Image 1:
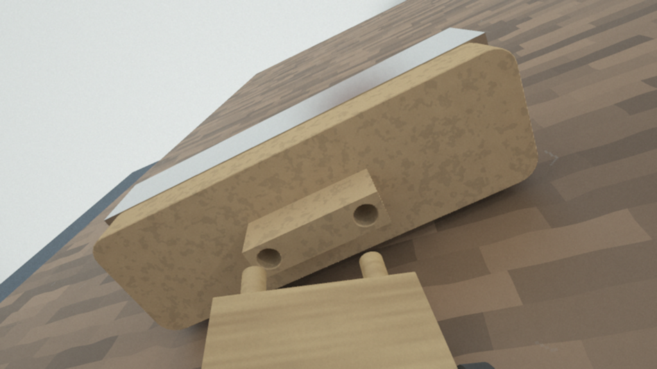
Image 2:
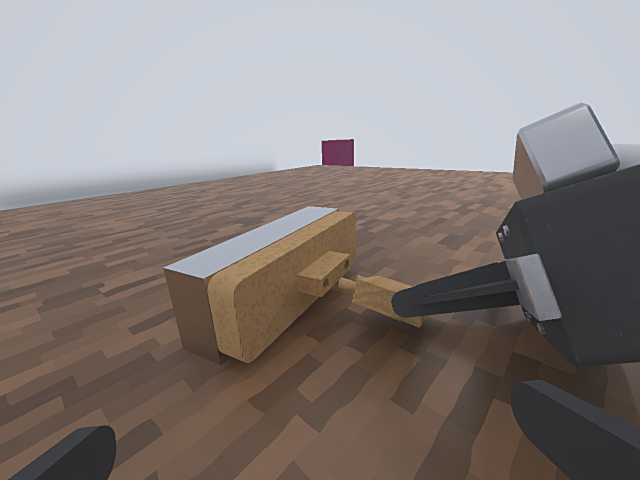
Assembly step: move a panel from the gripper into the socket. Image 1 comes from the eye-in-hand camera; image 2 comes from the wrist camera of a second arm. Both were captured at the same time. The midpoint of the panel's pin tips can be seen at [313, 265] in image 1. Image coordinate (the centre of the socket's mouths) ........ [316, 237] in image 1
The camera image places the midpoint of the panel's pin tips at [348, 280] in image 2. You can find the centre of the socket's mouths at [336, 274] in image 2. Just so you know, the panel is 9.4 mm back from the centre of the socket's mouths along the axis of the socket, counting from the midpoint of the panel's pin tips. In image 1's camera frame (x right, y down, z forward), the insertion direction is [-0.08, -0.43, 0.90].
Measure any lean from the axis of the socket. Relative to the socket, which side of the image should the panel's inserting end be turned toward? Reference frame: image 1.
Right
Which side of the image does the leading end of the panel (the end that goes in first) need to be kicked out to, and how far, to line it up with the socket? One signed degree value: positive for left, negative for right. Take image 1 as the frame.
-2°
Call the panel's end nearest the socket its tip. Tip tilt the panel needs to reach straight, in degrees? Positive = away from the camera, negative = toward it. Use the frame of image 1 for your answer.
+8°
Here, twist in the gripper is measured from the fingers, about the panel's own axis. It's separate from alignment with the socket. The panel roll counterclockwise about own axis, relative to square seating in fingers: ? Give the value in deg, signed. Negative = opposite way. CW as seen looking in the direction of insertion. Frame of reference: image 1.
-1
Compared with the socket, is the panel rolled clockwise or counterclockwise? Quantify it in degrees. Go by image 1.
22 deg clockwise
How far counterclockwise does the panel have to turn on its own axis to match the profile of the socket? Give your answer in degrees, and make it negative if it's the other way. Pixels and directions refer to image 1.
22
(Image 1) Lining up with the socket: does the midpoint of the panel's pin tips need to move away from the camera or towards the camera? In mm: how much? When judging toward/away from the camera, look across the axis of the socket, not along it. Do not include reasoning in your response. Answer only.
2.6 mm towards
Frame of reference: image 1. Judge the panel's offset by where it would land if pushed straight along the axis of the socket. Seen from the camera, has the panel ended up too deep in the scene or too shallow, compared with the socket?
Too deep
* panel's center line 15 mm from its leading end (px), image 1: [319, 311]
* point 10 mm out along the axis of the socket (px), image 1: [318, 258]
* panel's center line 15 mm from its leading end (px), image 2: [371, 288]
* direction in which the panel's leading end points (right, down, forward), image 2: [-0.86, -0.27, 0.43]
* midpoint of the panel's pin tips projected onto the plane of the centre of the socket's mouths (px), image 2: [335, 278]
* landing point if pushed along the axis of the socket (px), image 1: [311, 245]
